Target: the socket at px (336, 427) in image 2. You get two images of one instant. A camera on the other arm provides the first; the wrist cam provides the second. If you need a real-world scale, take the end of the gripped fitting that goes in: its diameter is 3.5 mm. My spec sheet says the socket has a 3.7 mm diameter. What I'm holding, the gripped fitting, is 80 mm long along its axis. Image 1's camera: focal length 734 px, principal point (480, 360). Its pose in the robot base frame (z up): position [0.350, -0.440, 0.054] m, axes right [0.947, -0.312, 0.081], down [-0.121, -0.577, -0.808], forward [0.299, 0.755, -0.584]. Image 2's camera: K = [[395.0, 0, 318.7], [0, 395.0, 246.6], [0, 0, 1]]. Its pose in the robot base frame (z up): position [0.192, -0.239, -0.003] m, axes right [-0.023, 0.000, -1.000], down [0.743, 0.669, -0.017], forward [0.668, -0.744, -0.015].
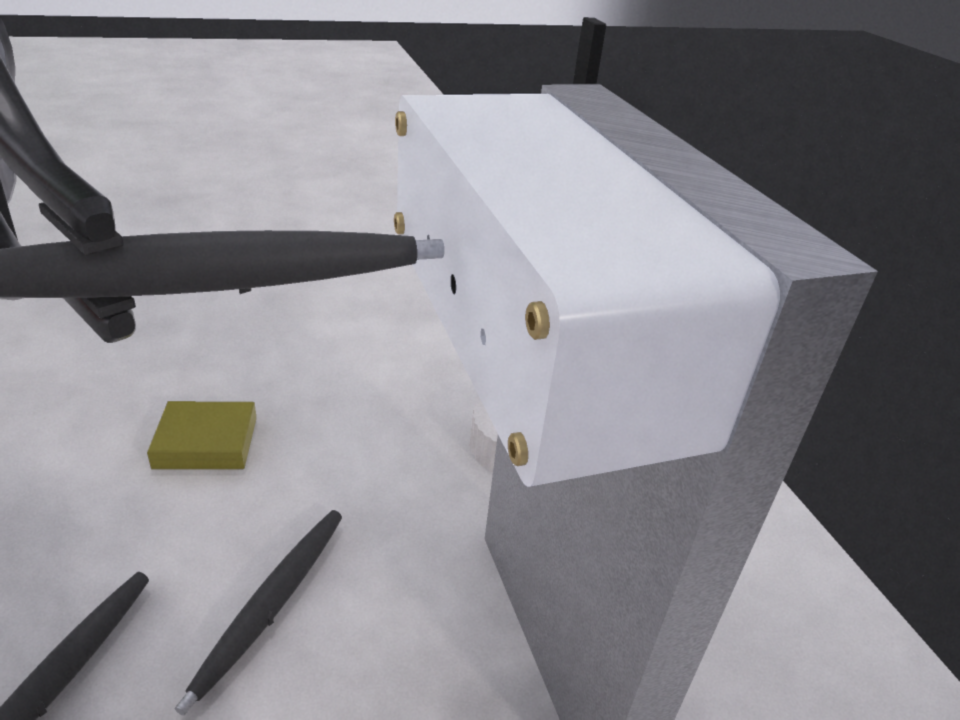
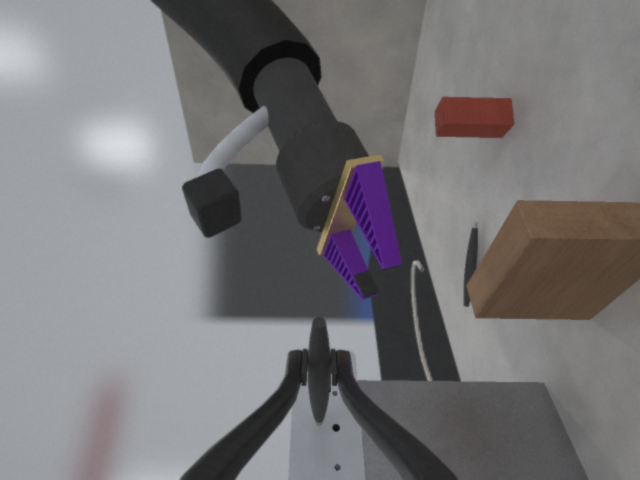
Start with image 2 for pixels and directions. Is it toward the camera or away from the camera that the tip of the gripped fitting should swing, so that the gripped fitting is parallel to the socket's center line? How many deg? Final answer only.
0 deg

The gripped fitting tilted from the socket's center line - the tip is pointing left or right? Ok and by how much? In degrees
Right, 1 deg

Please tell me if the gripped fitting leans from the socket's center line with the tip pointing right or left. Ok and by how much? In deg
Right, 1 deg
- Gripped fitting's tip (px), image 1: (441, 248)
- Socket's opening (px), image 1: (453, 284)
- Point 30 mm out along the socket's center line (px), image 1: (292, 299)
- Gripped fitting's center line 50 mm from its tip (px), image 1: (141, 265)
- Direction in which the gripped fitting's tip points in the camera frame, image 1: [0.95, -0.10, 0.31]
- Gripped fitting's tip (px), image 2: (319, 422)
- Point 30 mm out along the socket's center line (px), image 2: (339, 398)
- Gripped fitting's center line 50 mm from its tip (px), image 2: (319, 367)
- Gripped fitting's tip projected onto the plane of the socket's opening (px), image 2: (319, 425)
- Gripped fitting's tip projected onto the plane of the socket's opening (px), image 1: (458, 247)

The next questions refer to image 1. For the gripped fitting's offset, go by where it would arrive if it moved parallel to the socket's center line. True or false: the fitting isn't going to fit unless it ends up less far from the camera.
False

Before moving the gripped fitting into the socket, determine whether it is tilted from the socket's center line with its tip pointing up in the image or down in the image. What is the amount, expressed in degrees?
Down, 1 deg
